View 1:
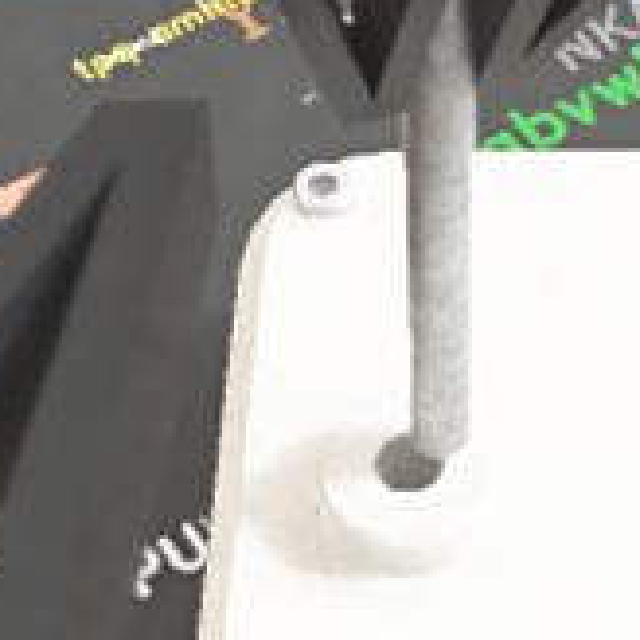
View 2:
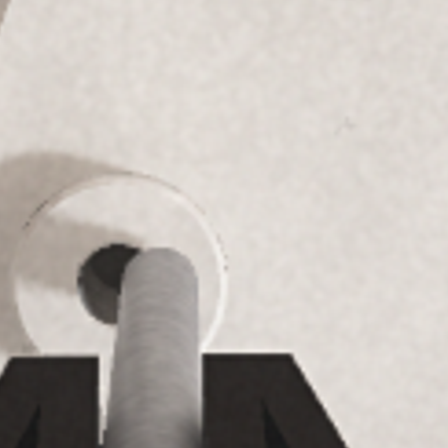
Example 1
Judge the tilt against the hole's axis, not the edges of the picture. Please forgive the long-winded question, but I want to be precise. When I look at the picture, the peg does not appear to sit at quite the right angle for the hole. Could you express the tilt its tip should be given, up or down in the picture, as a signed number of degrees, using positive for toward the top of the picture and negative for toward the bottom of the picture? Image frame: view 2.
-4°
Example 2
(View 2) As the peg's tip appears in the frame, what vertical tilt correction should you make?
Tip tilted down
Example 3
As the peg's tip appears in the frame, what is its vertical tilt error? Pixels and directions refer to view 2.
Tip tilted up
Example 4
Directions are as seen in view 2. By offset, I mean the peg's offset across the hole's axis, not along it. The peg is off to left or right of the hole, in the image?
Right
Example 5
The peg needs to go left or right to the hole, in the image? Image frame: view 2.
Left
